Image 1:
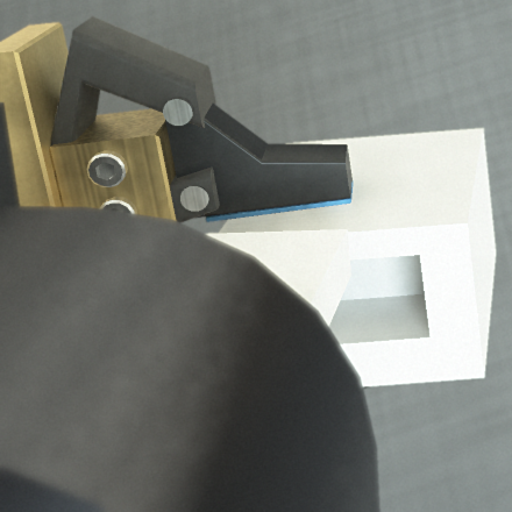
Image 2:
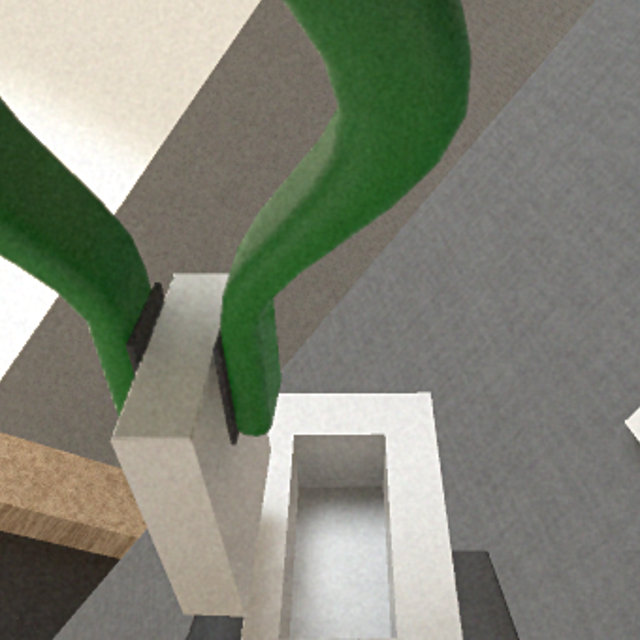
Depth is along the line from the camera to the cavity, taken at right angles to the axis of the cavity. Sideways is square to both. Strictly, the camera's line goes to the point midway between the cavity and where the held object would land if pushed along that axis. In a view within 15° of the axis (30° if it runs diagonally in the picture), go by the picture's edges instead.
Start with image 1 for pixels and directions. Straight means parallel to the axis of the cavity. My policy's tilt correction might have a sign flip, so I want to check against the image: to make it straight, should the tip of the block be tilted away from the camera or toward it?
The tip should be tilted toward the camera.
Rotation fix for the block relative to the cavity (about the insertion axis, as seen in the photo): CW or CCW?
CCW
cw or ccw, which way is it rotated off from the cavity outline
cw
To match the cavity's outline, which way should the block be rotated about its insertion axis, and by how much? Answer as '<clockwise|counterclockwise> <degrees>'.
counterclockwise 3
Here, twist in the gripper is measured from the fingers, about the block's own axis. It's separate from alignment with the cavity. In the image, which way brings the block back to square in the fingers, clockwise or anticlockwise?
clockwise
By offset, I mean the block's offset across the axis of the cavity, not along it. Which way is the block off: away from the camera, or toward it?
toward
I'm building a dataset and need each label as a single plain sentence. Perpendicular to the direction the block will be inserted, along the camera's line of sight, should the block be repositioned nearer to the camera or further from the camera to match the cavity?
It should be repositioned further from the camera.
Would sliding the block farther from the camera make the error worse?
No
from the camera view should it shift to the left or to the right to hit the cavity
to the right
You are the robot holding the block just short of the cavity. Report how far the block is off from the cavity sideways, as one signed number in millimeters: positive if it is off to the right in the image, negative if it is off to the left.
-11.6 mm
